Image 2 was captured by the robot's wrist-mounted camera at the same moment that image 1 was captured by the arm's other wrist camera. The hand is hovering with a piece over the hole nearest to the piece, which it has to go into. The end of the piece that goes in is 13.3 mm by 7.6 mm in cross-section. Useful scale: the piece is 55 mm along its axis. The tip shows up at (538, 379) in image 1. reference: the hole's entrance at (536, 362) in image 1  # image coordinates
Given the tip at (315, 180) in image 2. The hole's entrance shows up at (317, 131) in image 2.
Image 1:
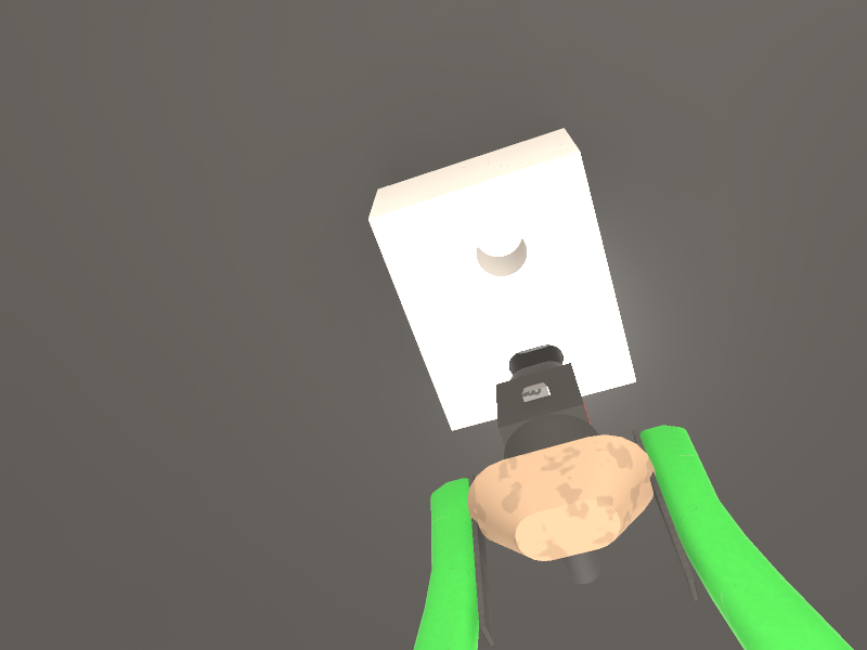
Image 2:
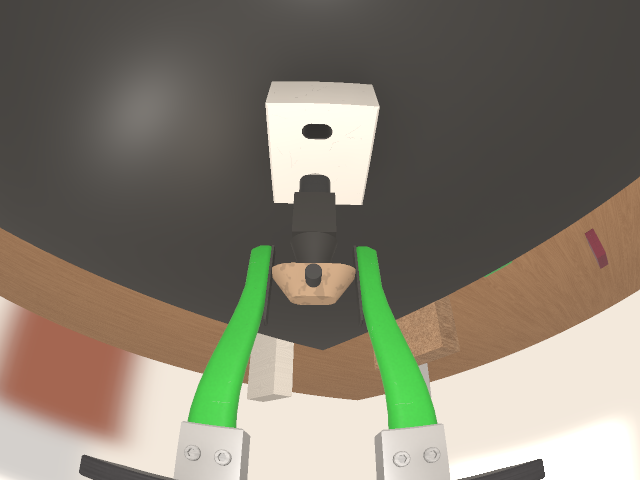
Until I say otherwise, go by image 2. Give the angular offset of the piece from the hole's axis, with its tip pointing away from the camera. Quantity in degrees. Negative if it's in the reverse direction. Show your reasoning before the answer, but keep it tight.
Tip at (315, 180)
50 mm back along its center line: (313, 287)
If it were straight, that would be at (313, 279)
The difference has a component of 8.5 px away from the camera
At about 1.46 px/mm, that's 8.5 / 1.46 = 5.8 mm
Its rear end leans asin(5.8 / 50) = 7° that way, so its tip points toward the camera
Final answer: -7

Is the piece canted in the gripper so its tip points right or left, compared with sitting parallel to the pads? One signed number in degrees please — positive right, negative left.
0

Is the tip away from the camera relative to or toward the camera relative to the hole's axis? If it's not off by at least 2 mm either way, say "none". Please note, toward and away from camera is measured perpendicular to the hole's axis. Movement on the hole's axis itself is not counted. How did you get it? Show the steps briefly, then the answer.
Image 2: tip at (315, 180), hole at (317, 131)
Image 1: tip at (538, 379), hole at (536, 362)
Let g be the gap along the axis, d the offset away from image 2's camera, and s the offset to the right in image 2
s ≈ -0.8 mm
In image 2 it looks 21.3 mm out along the axis: 0.54 g + 0.84 d = 21.3
In image 1 it looks 3.9 mm out along the axis: 0.51 g - 0.85 d + 0.09 s = 3.9
Solving: g = 24.2 mm, d = 9.8 mm
Final answer: away

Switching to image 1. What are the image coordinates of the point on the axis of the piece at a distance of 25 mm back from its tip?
(549, 434)

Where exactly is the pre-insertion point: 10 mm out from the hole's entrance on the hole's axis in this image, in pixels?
(540, 382)

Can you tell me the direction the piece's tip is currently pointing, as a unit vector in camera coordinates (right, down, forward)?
[0.06, -0.35, 0.93]

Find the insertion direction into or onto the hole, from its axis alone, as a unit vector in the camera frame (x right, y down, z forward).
[0.02, -0.46, 0.89]

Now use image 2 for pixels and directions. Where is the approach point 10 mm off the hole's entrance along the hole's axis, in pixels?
(317, 143)

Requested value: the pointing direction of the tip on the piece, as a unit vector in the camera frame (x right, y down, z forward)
[0.01, -0.85, 0.53]

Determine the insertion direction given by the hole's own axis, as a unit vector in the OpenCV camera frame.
[0.01, -0.78, 0.63]

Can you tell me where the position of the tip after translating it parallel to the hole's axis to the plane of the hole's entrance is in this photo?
(315, 148)

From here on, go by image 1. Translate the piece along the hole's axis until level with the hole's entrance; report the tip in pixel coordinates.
(528, 329)

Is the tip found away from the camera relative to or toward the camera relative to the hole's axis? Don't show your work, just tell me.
toward

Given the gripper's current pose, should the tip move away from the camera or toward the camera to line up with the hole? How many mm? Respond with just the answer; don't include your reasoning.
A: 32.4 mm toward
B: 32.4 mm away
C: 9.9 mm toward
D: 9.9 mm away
D
